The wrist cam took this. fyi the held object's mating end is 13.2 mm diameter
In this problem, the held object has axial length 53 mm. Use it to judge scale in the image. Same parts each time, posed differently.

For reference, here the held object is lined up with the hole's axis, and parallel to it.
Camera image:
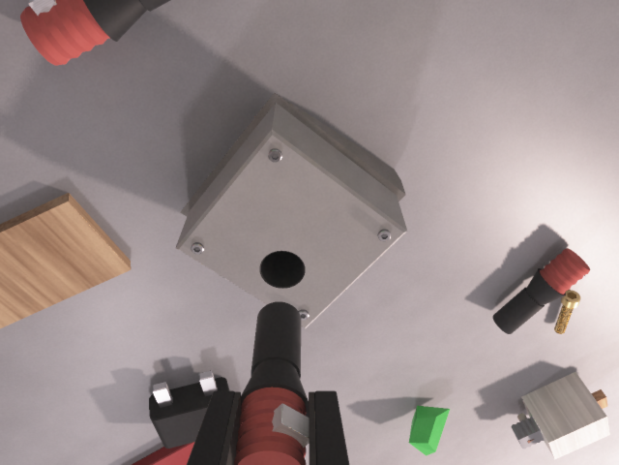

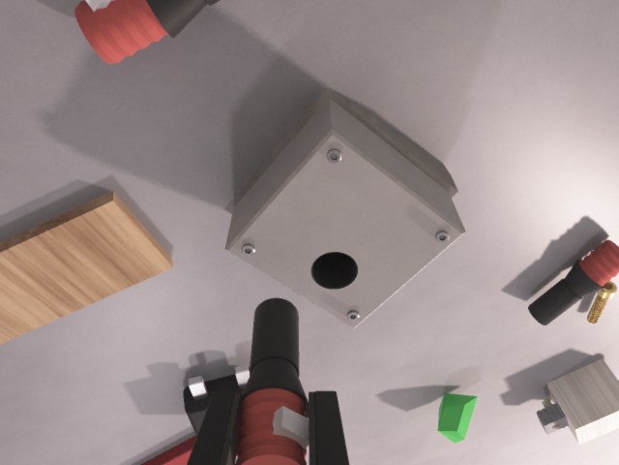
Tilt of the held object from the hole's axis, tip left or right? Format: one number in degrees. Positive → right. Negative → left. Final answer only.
-1
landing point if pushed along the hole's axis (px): (279, 271)

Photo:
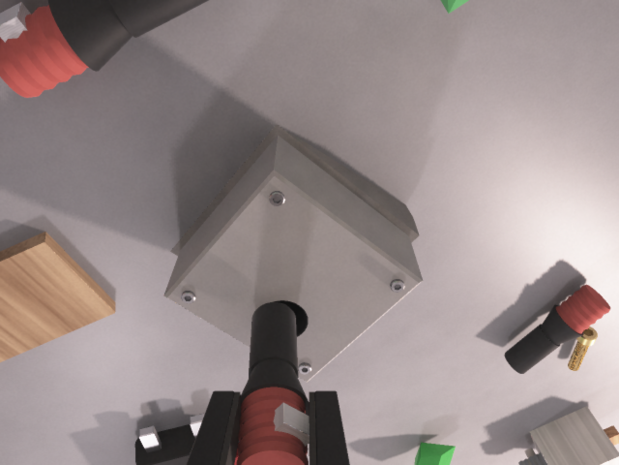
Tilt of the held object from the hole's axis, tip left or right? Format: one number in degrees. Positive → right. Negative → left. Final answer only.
-2
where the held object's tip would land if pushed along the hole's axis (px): (274, 315)
